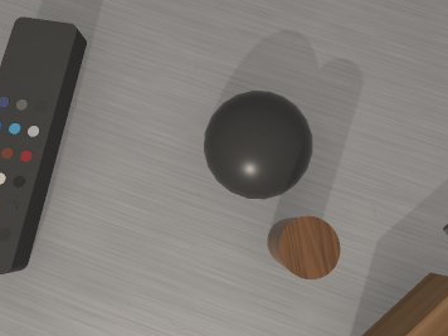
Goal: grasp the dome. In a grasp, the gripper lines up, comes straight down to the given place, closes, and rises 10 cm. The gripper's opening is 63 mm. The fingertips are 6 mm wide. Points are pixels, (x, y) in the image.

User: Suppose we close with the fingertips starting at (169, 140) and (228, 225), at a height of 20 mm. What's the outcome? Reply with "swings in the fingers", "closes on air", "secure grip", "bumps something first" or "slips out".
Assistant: closes on air
